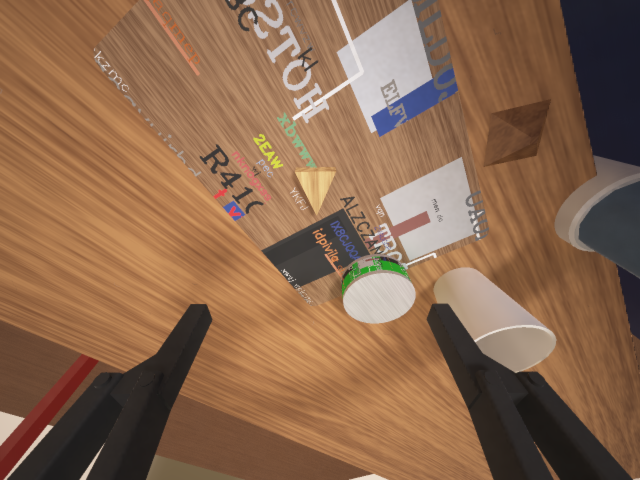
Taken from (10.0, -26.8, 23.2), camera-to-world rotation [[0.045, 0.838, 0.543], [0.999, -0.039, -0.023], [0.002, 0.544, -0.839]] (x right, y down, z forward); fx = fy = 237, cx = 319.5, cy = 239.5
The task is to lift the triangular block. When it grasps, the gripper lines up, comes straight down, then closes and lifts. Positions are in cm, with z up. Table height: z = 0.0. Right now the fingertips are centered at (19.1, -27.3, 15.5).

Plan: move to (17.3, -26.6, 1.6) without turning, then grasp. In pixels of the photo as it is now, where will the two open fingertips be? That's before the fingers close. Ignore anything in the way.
(269, 179) and (382, 179)

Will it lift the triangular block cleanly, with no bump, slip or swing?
No

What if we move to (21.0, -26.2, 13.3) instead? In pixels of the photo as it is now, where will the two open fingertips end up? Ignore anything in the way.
(250, 303) and (425, 303)

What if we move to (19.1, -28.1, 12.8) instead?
(214, 274) and (395, 274)
